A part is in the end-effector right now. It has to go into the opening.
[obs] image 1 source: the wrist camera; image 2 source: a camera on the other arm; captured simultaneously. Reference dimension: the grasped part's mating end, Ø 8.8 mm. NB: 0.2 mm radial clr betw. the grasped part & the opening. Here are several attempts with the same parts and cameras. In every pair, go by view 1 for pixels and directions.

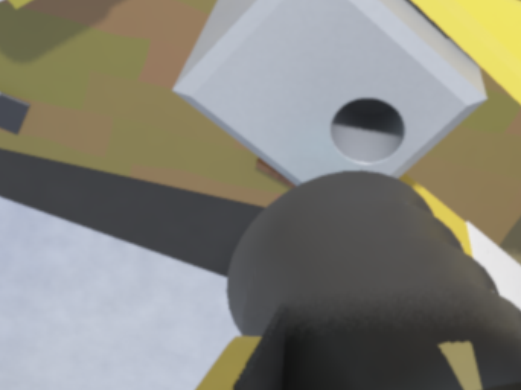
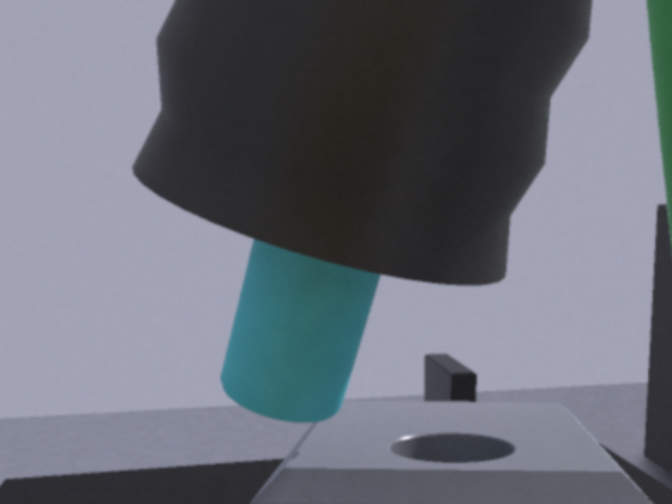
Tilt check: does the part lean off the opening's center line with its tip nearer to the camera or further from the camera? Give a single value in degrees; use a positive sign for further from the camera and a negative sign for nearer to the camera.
6
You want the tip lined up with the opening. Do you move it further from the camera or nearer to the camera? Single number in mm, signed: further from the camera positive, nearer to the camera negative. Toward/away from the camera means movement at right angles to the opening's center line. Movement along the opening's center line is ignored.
-10.3
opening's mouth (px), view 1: (367, 131)

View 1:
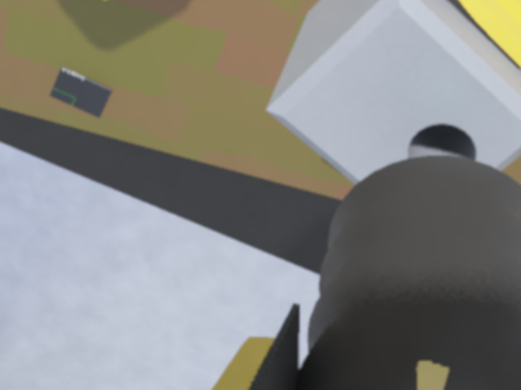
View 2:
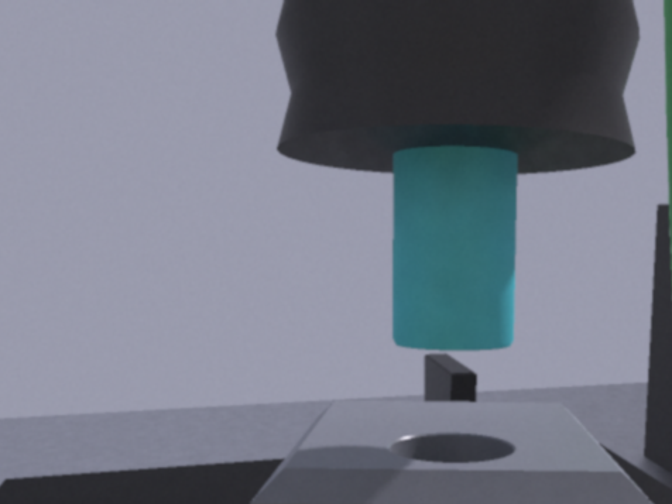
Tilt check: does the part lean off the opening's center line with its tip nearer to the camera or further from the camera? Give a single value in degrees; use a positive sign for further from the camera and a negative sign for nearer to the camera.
0
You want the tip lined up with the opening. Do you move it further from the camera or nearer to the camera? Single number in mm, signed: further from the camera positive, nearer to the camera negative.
0.0
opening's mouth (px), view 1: (441, 154)
